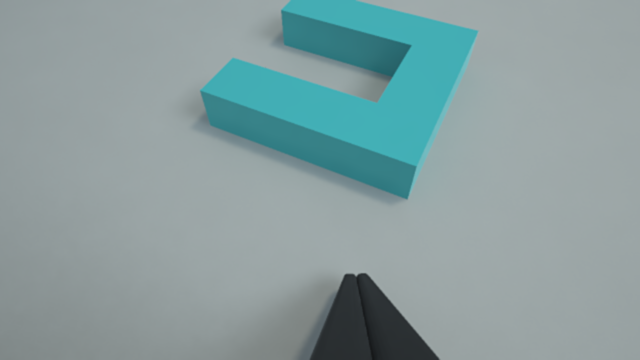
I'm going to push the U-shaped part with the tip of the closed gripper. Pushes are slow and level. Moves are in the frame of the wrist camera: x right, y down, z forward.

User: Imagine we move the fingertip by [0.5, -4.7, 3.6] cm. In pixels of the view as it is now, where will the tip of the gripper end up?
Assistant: [359, 131]

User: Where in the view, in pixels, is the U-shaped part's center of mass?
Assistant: [360, 80]

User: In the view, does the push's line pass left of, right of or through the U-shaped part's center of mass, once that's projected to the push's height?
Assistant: Through it

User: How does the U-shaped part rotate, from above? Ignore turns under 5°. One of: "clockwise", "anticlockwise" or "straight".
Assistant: straight
